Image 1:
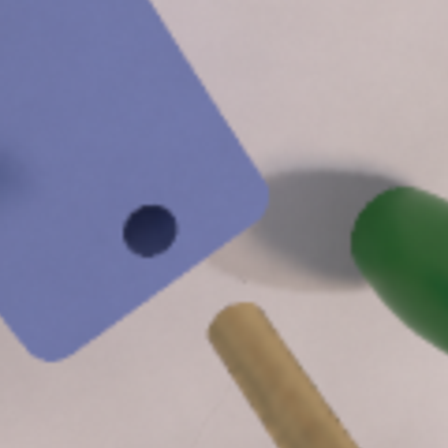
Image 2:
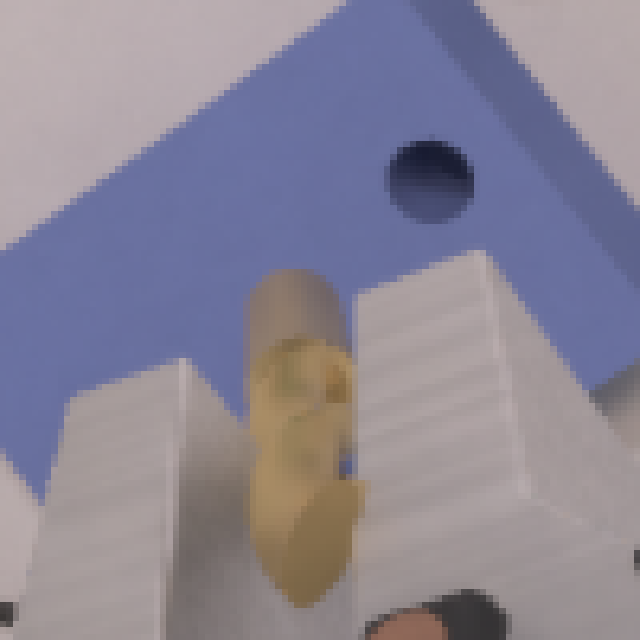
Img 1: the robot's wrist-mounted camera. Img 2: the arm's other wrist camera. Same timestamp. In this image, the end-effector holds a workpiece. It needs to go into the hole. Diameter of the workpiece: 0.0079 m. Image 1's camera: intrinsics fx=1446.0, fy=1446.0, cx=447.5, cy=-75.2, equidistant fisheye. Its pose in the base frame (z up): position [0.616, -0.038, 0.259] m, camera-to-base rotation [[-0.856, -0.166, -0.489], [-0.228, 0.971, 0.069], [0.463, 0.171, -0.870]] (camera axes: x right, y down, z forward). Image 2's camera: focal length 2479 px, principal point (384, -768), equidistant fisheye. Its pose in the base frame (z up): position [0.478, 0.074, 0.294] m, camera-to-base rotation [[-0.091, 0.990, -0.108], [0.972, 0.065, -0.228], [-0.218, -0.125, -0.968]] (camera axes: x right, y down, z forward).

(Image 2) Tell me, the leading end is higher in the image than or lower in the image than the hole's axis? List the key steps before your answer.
Leading end at (293, 312), hole at (430, 181)
Gap along the axis ≈ 40.3 mm
Pushed straight in, it lands at (399, 193)
Its miss has a component of 13.0 px toward the bottom of the picture
Scale that way ≈ 9.77 px/mm
Offset = 13.0 / 9.77 = 1.3 mm
Final answer: lower
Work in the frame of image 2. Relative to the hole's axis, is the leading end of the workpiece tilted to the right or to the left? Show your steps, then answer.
Leading end at (293, 312)
50 mm back along its center line: (310, 450)
If it were straight, that would be at (93, 533)
The difference has a component of 209.4 px to the right
At about 15.48 px/mm, that's 209.4 / 15.48 = 13.5 mm
Its back end leans asin(13.5 / 50) = 16° that way, so its leading end points to the left
Final answer: left
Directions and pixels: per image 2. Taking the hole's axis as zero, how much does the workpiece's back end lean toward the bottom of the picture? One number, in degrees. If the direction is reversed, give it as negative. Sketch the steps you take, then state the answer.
Leading end at (293, 312)
50 mm back along its center line: (310, 450)
If it were straight, that would be at (93, 533)
The difference has a component of 92.4 px toward the top of the picture
At about 14.3 px/mm, that's 92.4 / 14.3 = 6.5 mm
Its back end leans asin(6.5 / 50) = 7° that way, so its leading end points toward the bottom of the picture
Final answer: -7
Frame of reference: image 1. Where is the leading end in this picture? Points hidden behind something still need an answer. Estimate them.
(233, 322)
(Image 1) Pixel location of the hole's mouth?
(150, 231)
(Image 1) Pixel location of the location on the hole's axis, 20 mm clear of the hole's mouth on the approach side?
(190, 282)
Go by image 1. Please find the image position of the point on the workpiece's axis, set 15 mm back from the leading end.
(285, 400)
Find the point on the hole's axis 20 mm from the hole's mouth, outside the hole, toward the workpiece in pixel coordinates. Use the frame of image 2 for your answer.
(385, 235)
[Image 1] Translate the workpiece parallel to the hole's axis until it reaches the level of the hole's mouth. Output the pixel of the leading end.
(143, 212)
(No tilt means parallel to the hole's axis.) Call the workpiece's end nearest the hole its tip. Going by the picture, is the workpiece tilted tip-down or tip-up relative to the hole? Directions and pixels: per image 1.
tip-up
